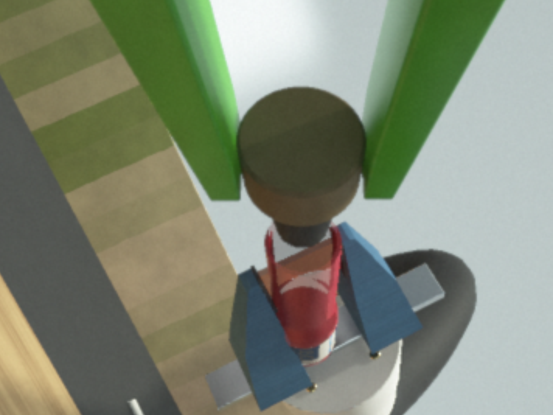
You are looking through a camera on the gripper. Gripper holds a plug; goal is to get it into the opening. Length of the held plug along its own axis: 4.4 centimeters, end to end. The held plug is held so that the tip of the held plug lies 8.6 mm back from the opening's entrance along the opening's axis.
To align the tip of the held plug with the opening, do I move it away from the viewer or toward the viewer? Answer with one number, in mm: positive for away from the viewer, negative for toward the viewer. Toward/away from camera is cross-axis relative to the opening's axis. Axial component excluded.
-1.0
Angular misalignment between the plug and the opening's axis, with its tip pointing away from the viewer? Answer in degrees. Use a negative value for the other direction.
7
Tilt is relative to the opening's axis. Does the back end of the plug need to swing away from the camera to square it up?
Yes
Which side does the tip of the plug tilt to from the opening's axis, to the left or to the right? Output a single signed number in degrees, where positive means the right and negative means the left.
0
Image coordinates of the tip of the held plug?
(302, 223)
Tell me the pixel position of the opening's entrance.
(302, 241)
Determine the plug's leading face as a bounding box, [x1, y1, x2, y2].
[275, 200, 328, 248]
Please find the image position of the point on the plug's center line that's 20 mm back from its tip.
(301, 190)
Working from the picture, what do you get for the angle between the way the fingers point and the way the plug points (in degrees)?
1
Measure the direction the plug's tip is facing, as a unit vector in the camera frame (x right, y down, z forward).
[-0.02, 0.31, 0.95]
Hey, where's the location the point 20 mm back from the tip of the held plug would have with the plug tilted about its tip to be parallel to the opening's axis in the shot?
(301, 182)
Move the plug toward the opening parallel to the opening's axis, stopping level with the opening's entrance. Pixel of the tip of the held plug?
(302, 238)
